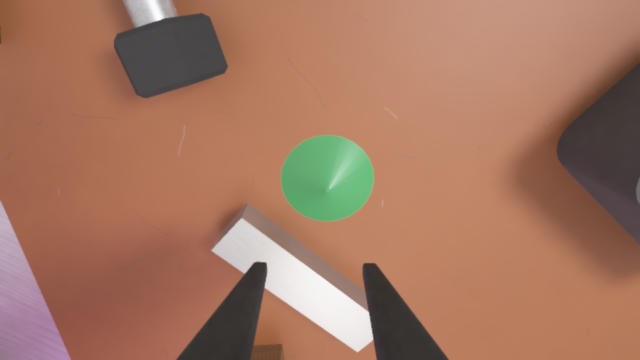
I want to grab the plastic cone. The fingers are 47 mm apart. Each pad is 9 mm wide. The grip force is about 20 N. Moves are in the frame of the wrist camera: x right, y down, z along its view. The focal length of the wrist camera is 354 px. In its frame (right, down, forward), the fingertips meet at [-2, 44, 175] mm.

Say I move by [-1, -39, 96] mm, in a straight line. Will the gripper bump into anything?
Yes.

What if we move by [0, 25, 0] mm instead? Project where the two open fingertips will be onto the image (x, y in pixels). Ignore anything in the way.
[267, 318] and [362, 319]

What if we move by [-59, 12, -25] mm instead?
[119, 309] and [230, 310]

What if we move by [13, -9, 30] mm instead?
[297, 240] and [379, 241]

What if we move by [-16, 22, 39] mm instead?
[250, 287] and [328, 288]

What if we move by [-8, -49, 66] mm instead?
[269, 171] and [338, 172]

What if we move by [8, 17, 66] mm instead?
[293, 269] and [362, 269]
